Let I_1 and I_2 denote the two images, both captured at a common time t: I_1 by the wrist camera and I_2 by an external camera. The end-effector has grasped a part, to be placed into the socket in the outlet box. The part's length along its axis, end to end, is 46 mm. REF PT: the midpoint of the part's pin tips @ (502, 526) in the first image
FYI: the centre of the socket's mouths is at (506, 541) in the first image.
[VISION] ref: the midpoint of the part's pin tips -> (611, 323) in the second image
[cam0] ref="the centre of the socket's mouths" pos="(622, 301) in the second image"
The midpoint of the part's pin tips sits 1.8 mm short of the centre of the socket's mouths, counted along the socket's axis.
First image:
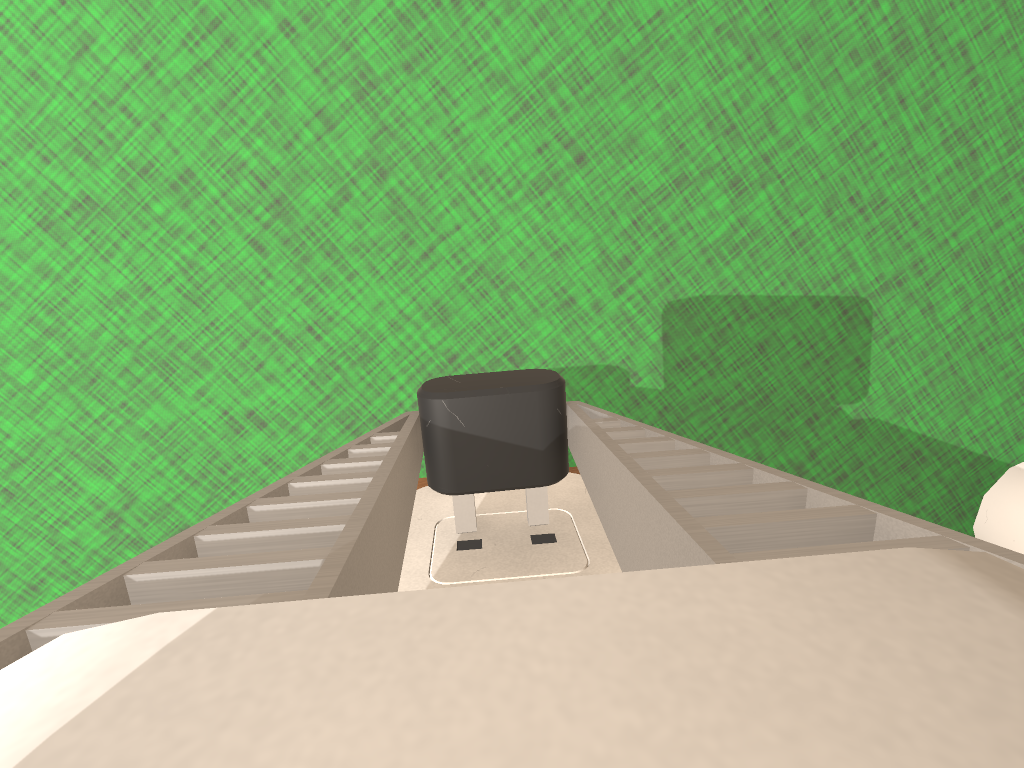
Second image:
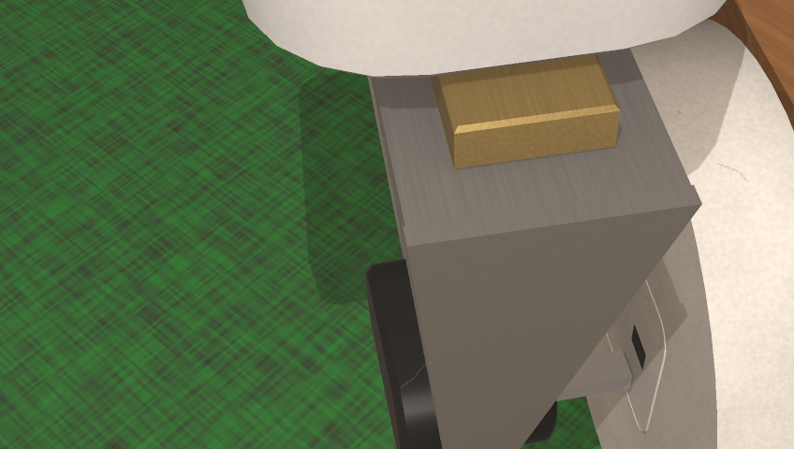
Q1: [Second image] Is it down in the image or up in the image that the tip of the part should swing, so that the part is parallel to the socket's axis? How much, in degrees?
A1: 1° down
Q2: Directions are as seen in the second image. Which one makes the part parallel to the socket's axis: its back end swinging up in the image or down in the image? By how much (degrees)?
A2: 1° up
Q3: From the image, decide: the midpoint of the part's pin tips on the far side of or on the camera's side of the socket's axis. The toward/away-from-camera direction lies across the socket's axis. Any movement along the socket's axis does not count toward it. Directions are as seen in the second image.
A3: Far side
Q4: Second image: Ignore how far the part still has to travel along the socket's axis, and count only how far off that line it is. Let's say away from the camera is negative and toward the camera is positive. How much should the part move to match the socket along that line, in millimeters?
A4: +4.3 mm
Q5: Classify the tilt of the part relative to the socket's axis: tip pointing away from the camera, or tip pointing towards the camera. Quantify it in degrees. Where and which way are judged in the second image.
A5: 1° away
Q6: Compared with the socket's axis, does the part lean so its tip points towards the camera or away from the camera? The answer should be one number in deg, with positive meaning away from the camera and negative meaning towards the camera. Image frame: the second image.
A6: +1
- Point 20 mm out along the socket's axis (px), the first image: (503, 479)
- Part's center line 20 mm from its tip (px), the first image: (497, 466)
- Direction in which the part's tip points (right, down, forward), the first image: [0.07, 0.97, 0.25]
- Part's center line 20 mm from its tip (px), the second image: (513, 340)
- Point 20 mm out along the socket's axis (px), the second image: (522, 316)
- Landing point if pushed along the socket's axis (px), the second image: (619, 322)
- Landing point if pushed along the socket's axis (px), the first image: (502, 531)
